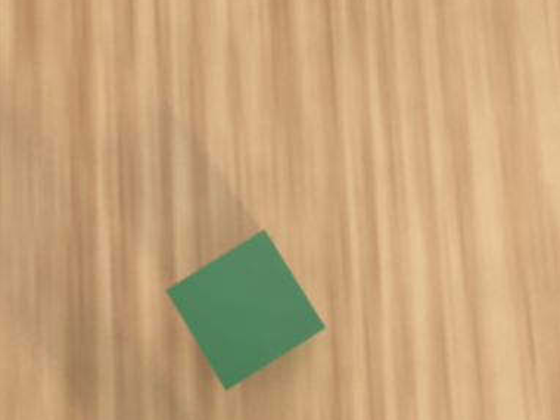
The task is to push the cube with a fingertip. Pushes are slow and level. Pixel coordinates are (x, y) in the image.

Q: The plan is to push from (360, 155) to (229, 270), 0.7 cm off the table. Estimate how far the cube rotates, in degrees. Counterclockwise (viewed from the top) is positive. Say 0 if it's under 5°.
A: 42
